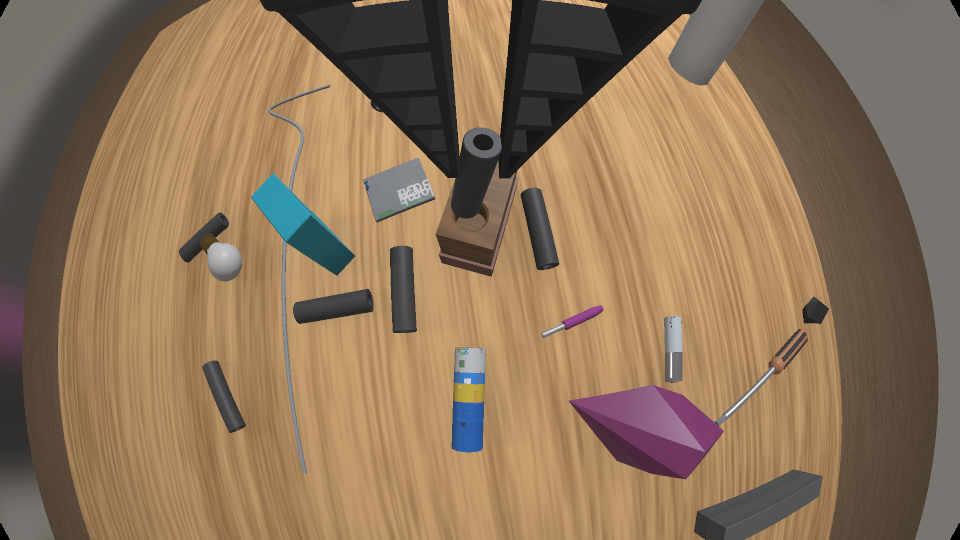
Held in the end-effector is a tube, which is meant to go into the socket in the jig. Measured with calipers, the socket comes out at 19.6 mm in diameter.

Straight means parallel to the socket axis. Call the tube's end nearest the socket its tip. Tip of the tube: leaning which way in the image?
Left

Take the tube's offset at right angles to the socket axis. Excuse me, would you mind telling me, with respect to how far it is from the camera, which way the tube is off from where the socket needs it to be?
Too far from the camera

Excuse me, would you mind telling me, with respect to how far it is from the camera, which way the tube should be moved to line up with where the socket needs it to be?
Nearer the camera

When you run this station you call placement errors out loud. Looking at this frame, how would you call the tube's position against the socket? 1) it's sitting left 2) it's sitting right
1

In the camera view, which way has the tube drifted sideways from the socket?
To the left

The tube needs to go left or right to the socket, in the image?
Right
